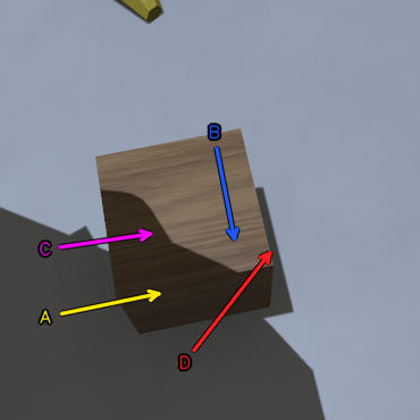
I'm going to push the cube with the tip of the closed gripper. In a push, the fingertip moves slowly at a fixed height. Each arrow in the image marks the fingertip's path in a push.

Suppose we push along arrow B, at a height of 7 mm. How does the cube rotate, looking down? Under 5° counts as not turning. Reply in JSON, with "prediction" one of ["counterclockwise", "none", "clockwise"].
{"prediction": "clockwise"}
